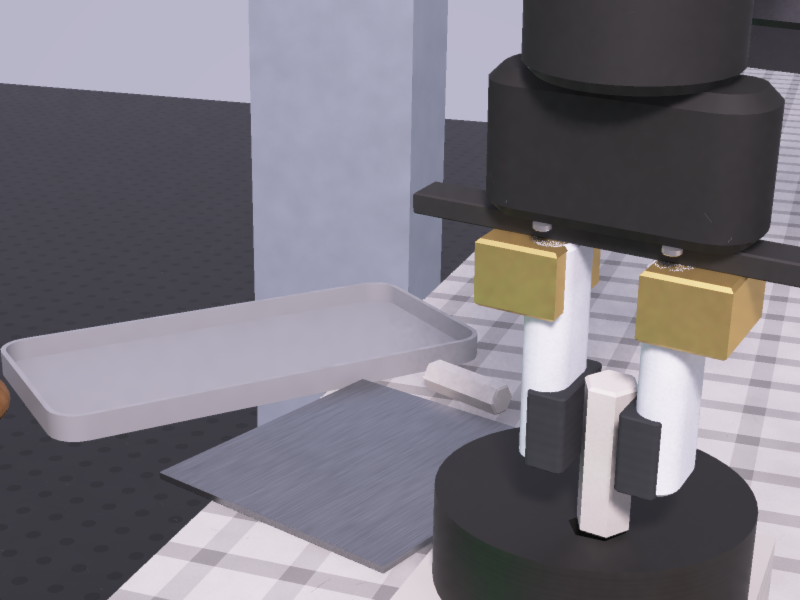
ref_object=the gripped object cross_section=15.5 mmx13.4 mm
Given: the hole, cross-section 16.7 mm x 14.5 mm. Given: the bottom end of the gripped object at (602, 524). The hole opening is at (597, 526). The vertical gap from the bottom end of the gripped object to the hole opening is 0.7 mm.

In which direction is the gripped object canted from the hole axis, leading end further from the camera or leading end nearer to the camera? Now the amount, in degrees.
Further, 4.9°
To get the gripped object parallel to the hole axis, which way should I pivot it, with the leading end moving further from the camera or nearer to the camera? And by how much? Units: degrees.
Nearer, 4.9°
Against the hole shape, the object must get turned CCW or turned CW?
CCW
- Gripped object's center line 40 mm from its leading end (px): (610, 397)
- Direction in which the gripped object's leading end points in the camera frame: [0.01, 0.92, 0.40]
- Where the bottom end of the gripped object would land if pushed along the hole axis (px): (602, 526)
